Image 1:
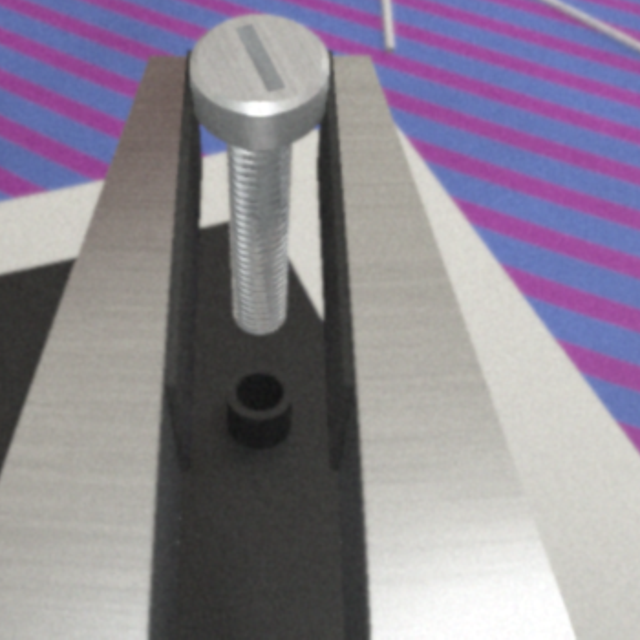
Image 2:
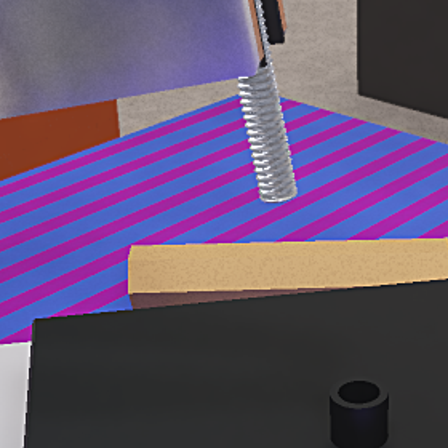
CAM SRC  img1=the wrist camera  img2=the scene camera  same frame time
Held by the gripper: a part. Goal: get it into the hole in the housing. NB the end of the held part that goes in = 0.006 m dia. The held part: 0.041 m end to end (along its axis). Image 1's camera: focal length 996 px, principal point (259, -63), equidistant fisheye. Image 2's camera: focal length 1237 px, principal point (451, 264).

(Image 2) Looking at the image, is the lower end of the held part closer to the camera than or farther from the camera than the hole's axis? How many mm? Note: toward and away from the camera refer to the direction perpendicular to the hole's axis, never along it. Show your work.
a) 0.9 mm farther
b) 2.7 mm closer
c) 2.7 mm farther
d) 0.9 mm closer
Image 2: leading end at (279, 196), hole at (359, 392)
Image 1: leading end at (259, 313), hole at (259, 391)
Let g be the gap along the axis, d the offset away from image 2's camera, and s the offset to the right in image 2
s ≈ -12.1 mm
In image 2 it looks 30.2 mm out along the axis: 0.84 g + 0.54 d + 0.02 s = 30.2
In image 1 it looks -0.1 mm across the axis (right is positive): -0.98 d - 0.21 s = -0.1
Solving: g = 34.5 mm, d = 2.7 mm
Answer: c
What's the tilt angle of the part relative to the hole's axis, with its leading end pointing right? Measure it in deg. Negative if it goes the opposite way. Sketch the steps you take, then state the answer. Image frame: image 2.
Leading end at (279, 196)
10 mm back along its center line: (267, 135)
If it were straight, that would be at (276, 135)
The difference has a component of 9.7 px left
At about 6.69 px/mm, that's 9.7 / 6.69 = 1.4 mm
Its upper end leans asin(1.4 / 10) = 8° that way, so its leading end points right
Answer: +8
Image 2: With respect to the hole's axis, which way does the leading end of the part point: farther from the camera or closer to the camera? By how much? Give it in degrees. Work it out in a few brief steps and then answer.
Leading end at (279, 196)
10 mm back along its center line: (267, 135)
If it were straight, that would be at (276, 135)
The difference has a component of 0.8 px farther from the camera
At about 2.41 px/mm, that's 0.8 / 2.41 = 0.3 mm
Its upper end leans asin(0.3 / 10) = 2° that way, so its leading end points closer to the camera
Answer: closer, 2 degrees
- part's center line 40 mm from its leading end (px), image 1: (259, 69)
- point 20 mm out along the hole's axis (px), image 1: (260, 308)
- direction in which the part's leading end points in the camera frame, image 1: [0.00, 0.78, 0.62]
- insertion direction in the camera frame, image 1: [0.00, 0.87, 0.50]
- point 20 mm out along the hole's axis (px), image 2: (358, 285)
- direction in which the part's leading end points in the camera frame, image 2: [0.12, 0.89, 0.43]
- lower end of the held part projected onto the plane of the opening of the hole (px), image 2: (286, 385)
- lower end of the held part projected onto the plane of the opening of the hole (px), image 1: (258, 463)
